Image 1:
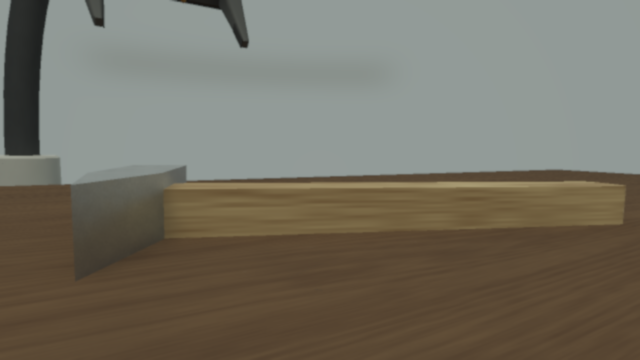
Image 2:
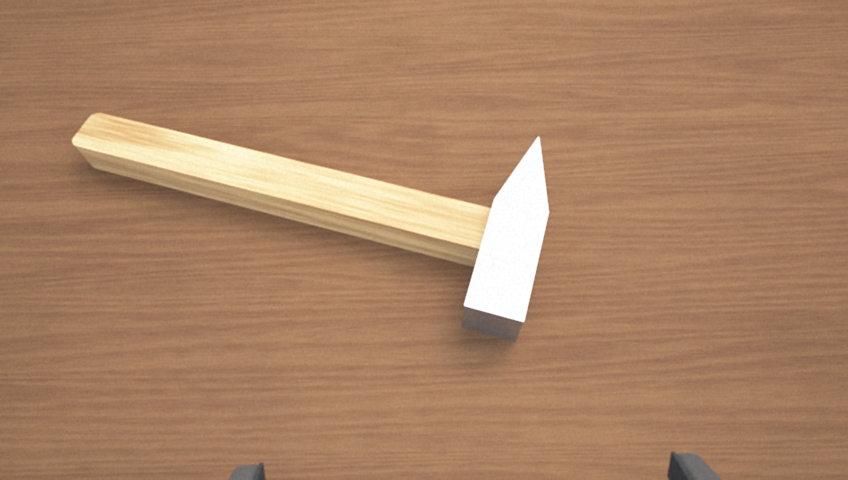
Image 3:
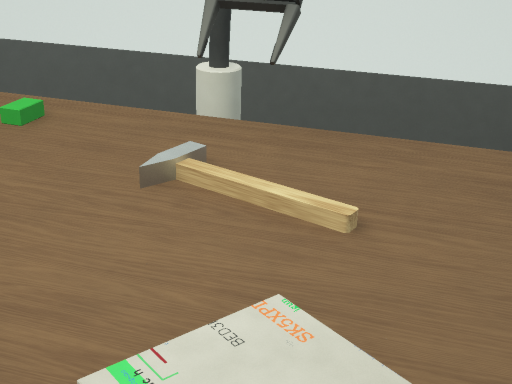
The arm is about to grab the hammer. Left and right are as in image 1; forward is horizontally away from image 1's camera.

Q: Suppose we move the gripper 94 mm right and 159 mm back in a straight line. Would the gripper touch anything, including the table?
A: No.
